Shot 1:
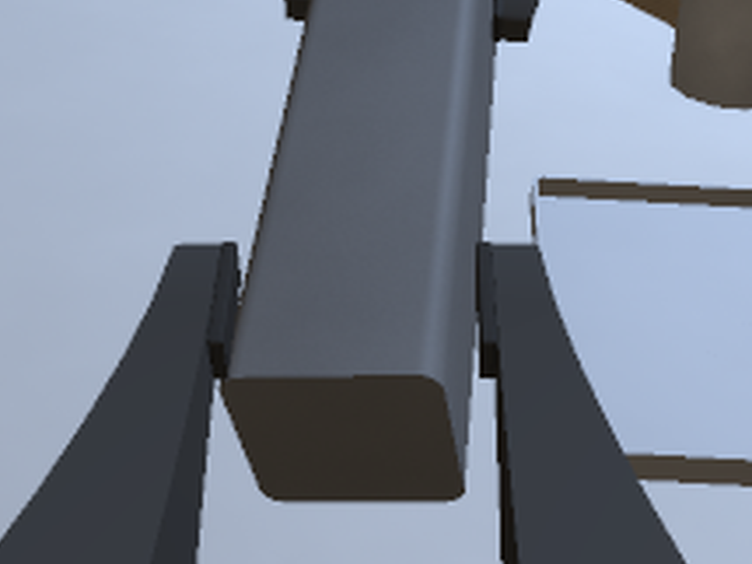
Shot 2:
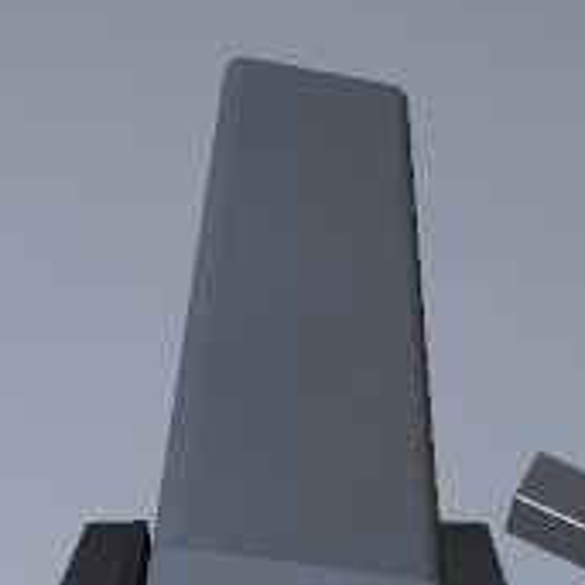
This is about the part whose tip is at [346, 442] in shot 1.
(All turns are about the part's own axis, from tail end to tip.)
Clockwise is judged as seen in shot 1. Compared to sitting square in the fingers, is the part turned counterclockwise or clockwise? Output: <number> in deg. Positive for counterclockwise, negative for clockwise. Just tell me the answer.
+11.1

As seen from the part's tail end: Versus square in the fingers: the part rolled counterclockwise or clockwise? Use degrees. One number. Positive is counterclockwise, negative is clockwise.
-11.1

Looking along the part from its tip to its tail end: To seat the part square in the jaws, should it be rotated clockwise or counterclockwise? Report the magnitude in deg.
Clockwise, 11.1°

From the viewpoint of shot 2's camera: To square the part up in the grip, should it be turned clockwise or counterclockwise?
Counterclockwise
